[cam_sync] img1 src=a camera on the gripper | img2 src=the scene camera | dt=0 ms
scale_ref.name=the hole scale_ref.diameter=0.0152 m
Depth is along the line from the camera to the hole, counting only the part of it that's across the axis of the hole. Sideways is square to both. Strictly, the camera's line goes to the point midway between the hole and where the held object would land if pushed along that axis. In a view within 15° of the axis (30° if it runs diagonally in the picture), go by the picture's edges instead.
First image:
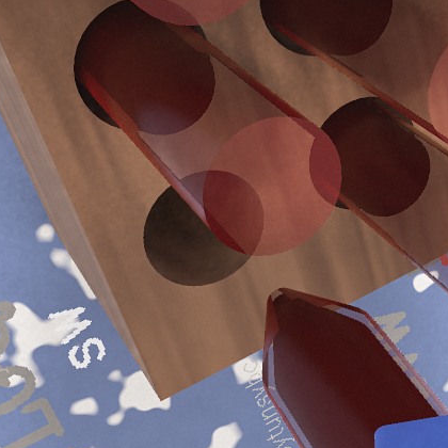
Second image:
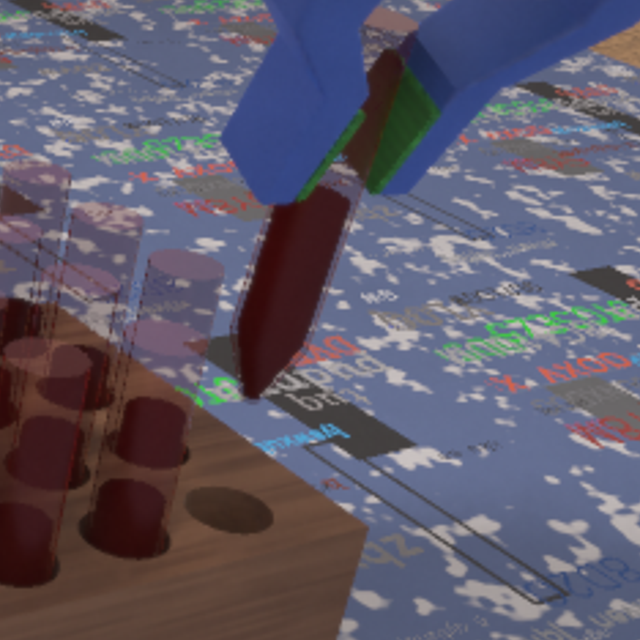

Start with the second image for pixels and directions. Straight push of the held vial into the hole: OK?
No. Tilt the held vial's back end 4° left, pivoting on its leading end. Move the held vial 1 mm right. Then push it straight in.

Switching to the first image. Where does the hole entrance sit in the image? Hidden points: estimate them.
(205, 229)

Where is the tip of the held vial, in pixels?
(280, 300)

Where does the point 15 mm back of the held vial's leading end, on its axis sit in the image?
(337, 379)

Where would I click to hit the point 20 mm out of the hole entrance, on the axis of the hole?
(271, 304)

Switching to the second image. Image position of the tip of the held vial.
(248, 399)

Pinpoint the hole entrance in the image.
(228, 509)

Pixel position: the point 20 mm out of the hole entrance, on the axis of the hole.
(253, 405)

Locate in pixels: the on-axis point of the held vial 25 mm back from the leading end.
(293, 262)

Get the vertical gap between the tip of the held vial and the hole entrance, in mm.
21

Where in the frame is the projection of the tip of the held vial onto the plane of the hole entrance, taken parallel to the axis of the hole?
(222, 507)

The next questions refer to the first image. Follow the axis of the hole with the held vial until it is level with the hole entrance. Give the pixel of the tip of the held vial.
(211, 222)

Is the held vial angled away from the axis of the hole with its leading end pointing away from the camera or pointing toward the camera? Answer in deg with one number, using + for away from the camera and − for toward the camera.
-1

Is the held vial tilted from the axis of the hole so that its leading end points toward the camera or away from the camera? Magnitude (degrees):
1° toward
